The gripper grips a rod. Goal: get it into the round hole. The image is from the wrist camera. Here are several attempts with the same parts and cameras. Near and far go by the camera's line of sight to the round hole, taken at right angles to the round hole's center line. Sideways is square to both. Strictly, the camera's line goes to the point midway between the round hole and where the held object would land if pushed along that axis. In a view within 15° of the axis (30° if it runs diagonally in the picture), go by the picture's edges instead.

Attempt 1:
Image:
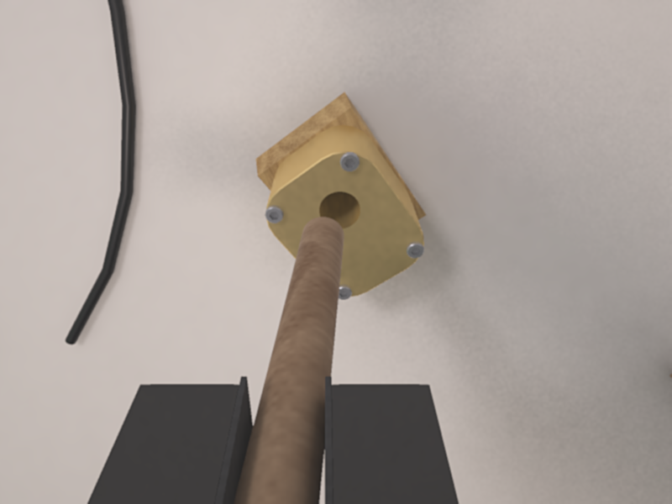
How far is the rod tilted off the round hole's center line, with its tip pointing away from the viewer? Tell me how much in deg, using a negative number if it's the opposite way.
0.0
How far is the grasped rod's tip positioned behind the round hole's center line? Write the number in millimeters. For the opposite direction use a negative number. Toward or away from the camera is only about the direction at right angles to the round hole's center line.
-7.3
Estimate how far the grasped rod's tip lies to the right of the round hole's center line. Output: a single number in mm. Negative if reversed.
-4.7
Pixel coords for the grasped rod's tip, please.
[323, 235]
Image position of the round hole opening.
[339, 210]

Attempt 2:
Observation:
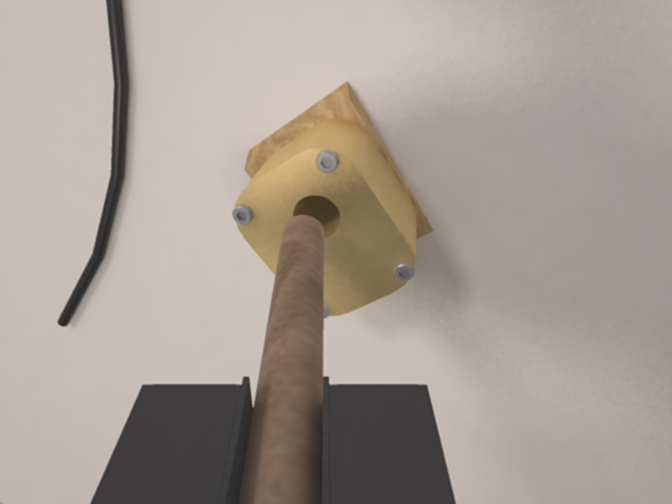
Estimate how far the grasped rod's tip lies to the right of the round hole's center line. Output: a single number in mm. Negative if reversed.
-1.4
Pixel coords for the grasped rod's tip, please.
[303, 233]
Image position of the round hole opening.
[316, 217]

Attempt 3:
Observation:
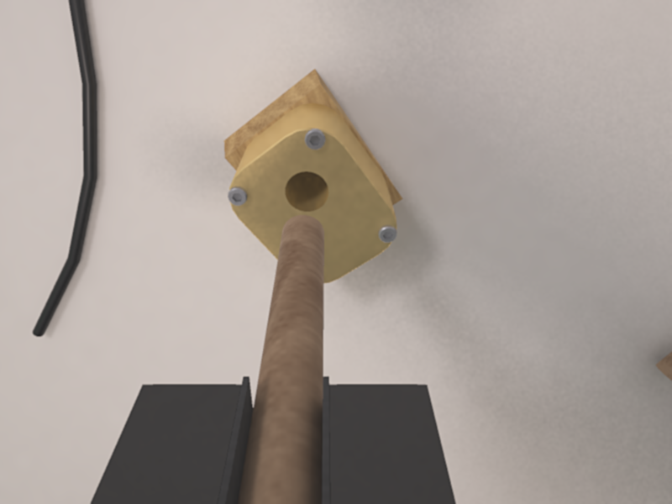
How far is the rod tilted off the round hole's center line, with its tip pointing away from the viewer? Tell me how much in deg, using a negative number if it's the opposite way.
0.0
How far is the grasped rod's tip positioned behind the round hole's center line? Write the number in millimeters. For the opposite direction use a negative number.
0.0
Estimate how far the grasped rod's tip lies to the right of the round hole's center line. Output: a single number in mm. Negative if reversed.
0.0
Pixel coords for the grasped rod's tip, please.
[303, 233]
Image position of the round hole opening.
[306, 192]

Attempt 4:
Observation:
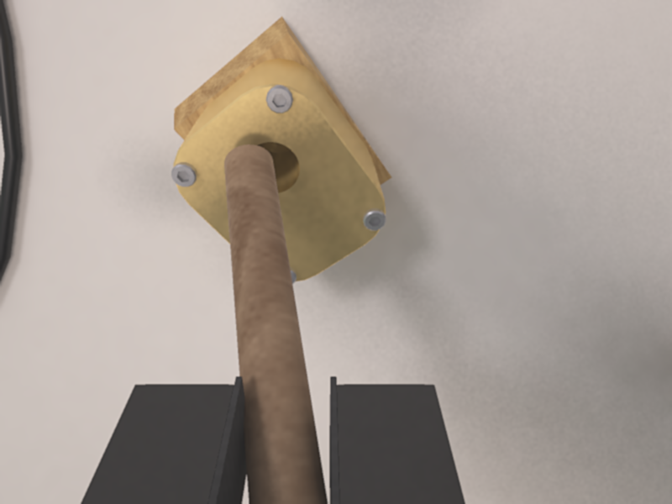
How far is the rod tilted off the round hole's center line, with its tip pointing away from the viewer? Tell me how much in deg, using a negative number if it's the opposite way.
-17.6
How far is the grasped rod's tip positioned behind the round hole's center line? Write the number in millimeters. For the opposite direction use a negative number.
-2.8
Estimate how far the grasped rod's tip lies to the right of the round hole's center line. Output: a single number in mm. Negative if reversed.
-5.3
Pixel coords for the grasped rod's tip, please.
[248, 163]
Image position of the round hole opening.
[272, 168]

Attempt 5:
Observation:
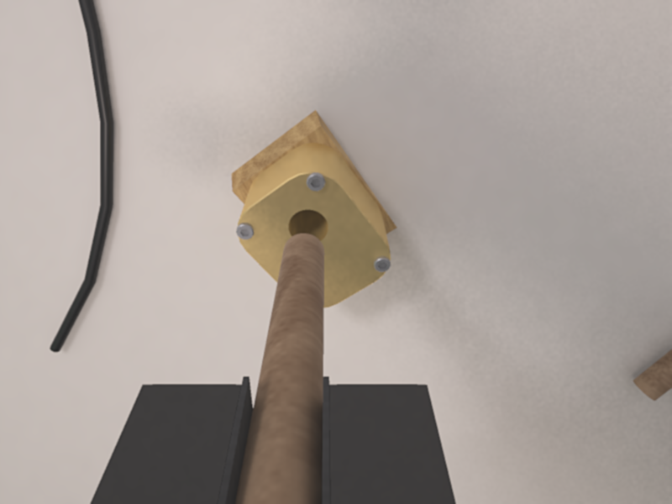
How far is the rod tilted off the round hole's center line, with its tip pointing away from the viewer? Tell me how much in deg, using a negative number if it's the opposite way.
5.6
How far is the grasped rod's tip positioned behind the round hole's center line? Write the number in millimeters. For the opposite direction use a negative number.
-9.9
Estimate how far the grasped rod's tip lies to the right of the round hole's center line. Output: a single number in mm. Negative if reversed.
-0.7
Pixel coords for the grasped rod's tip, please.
[304, 252]
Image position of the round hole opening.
[308, 227]

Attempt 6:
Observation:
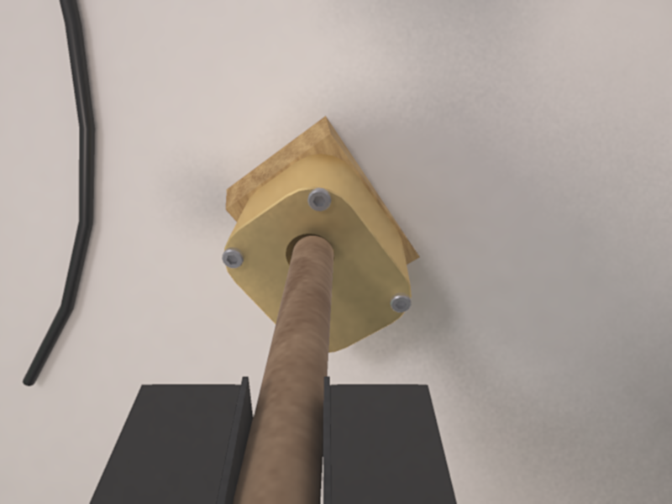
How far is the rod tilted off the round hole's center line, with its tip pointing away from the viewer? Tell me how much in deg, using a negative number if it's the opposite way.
3.7
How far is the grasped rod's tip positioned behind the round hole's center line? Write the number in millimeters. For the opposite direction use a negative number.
-2.0
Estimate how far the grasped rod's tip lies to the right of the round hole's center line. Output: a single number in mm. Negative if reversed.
0.8
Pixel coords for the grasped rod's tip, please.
[313, 254]
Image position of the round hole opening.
[310, 255]

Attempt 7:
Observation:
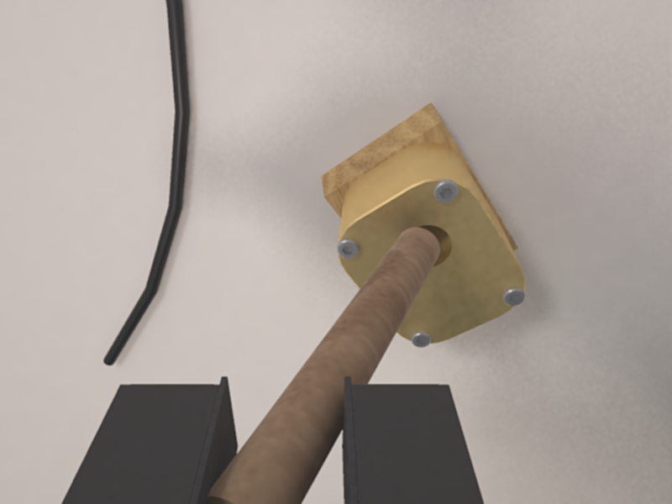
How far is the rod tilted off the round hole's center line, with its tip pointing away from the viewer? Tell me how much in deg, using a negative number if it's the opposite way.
6.1
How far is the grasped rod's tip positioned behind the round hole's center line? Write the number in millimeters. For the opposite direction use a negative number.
-5.3
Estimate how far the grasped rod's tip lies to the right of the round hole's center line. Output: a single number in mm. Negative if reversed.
-2.0
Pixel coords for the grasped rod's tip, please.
[418, 247]
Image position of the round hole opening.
[426, 247]

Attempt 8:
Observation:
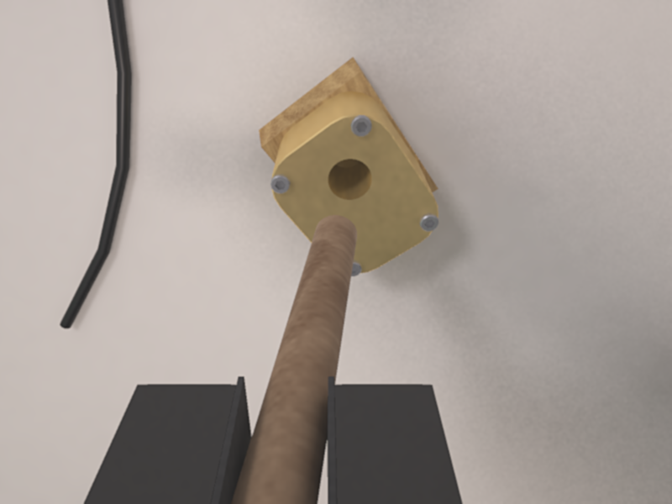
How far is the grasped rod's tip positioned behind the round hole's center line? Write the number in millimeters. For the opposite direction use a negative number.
2.8
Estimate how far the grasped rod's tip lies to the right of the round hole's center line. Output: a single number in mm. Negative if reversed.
-4.7
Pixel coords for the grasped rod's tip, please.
[336, 233]
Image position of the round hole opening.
[349, 179]
